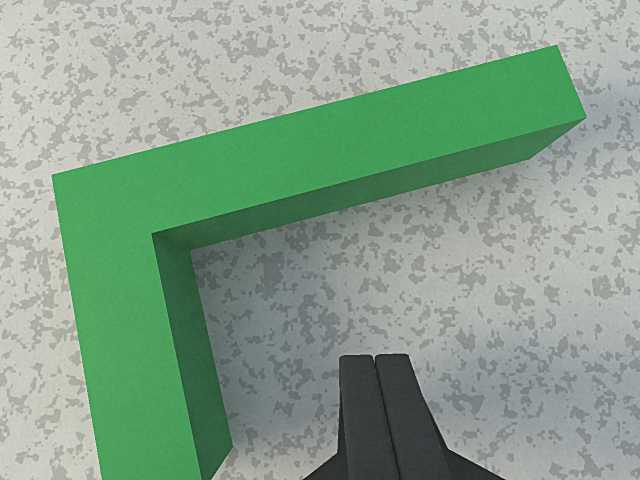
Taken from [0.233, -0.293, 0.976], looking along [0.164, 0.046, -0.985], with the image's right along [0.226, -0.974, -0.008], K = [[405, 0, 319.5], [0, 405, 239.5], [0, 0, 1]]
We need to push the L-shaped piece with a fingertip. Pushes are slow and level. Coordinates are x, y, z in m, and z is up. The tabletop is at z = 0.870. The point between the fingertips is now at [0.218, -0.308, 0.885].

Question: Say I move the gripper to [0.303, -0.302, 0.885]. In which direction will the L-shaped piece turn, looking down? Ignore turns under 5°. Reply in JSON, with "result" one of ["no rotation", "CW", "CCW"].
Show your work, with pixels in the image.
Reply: The push goes from [372, 397] to [419, 39].
In the image, it goes mostly up.
The center of mass is at [273, 222].
The push's line passes right of the center of mass.
Pushing up, right of the center of mass, turns it counterclockwise.
Answer: {"result": "CCW"}
